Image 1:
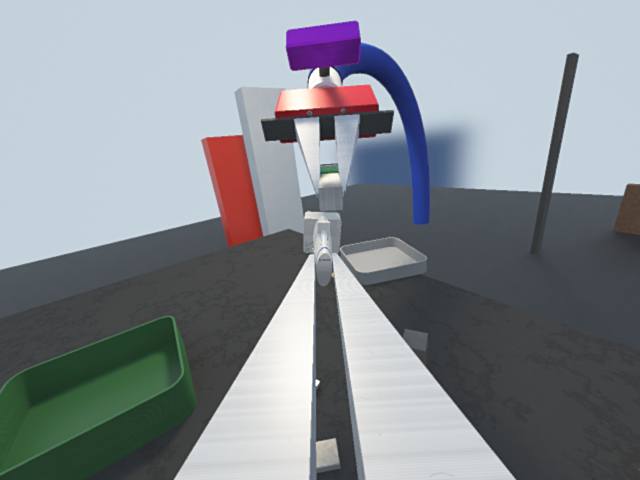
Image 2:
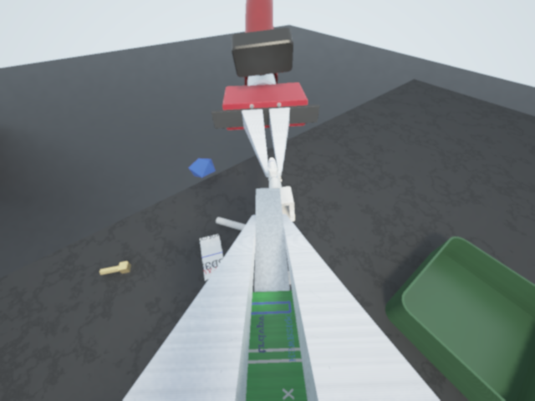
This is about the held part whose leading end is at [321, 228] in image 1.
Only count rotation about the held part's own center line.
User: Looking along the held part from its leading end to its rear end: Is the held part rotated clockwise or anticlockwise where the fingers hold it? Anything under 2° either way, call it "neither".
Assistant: Anticlockwise
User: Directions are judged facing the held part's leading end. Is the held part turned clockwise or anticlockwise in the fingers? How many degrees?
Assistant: 5.9° anticlockwise
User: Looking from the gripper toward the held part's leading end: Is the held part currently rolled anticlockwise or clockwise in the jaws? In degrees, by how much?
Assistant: 5.9° clockwise
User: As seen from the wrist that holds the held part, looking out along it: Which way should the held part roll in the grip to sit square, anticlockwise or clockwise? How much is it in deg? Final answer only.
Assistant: 5.9° anticlockwise
